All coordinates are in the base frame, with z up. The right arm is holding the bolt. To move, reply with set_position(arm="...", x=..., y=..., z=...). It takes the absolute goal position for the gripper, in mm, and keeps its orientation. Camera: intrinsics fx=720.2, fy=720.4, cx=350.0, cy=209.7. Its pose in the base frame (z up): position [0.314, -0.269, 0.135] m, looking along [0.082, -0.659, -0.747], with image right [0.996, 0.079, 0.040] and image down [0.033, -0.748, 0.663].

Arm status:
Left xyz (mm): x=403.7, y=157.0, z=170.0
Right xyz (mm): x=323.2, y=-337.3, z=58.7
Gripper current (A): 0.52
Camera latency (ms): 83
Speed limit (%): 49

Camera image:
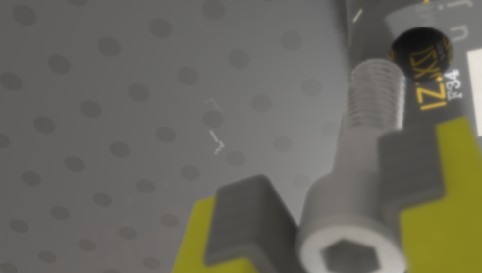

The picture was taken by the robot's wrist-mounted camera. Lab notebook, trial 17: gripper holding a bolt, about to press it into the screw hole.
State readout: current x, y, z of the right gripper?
x=323.2, y=-337.3, z=58.7

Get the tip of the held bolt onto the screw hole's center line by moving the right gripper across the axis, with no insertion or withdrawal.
set_position(arm="right", x=330.4, y=-333.4, z=58.7)

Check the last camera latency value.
83 ms
